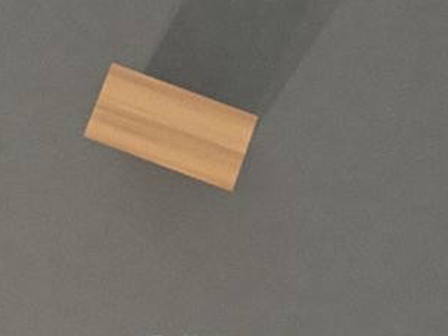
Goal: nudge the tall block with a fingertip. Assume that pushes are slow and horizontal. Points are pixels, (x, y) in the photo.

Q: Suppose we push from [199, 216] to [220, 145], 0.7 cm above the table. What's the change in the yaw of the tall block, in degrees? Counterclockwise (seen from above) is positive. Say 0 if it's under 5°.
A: 20
